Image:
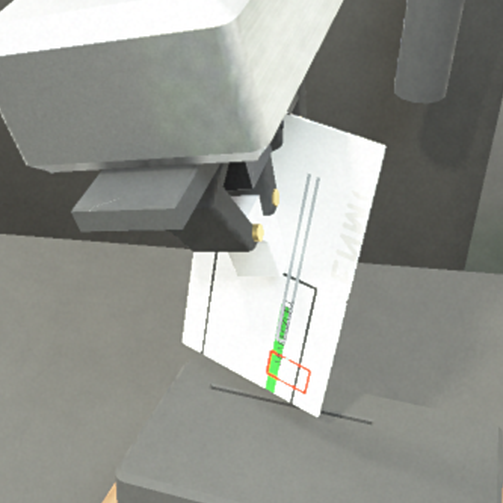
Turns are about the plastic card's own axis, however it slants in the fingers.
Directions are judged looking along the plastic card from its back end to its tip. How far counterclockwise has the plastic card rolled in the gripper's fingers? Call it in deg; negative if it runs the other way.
-21
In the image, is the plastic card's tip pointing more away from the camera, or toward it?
Away
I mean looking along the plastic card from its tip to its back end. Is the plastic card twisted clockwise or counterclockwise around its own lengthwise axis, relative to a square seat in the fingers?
Counterclockwise
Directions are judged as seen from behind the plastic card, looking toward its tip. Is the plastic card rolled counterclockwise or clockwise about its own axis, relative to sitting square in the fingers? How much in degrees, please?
Clockwise, 21°
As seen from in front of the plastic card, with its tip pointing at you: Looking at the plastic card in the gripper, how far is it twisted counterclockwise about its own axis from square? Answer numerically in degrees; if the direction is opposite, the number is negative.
+21
